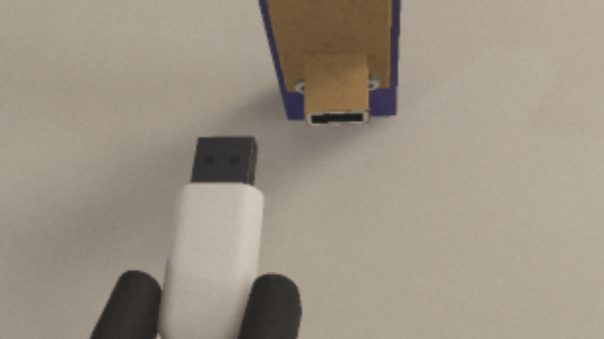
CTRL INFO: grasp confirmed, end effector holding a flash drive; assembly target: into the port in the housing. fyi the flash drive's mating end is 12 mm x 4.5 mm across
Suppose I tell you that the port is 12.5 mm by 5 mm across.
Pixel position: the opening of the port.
[337, 117]
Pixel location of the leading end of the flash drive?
[228, 141]
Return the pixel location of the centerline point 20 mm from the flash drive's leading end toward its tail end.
[215, 229]
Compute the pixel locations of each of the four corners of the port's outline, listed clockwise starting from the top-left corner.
[310, 114], [363, 112], [364, 121], [311, 123]
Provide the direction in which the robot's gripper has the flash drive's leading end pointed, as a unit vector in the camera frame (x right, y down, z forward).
[-0.02, -0.80, 0.60]
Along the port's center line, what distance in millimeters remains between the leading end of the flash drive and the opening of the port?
14.2 mm
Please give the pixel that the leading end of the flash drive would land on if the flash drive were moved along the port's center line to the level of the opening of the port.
[230, 80]
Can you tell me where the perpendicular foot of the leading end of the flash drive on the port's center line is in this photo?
[339, 174]
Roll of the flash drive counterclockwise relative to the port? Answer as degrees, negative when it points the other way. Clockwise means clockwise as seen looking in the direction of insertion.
4
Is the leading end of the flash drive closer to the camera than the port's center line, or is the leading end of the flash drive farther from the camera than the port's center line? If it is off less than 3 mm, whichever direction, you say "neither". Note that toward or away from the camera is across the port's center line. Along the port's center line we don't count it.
closer
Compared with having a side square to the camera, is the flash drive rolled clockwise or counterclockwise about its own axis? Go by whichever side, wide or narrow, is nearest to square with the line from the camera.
counterclockwise
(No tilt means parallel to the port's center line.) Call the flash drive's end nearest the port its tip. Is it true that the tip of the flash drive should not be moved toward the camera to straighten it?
No
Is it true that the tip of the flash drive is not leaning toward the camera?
Yes
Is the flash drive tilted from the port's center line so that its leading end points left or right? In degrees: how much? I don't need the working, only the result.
5 degrees right
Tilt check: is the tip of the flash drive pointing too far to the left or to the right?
right
